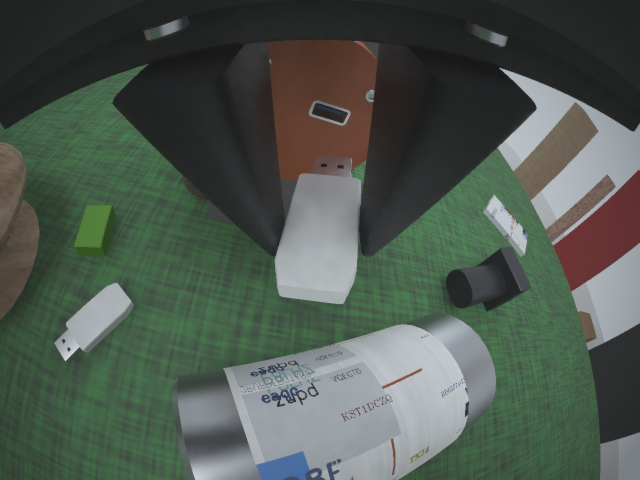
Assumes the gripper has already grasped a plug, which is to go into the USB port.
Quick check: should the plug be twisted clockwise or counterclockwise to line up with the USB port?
clockwise
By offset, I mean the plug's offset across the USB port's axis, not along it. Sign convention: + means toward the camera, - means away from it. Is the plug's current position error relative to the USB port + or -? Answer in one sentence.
The error is -.
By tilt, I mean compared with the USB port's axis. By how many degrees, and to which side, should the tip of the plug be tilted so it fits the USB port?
9° to the left
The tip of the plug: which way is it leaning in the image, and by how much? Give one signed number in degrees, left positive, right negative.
-9°
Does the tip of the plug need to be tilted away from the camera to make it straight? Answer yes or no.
no
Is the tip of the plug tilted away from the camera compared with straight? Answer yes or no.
yes
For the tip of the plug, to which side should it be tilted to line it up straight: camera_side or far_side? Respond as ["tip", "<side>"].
["tip", "camera_side"]
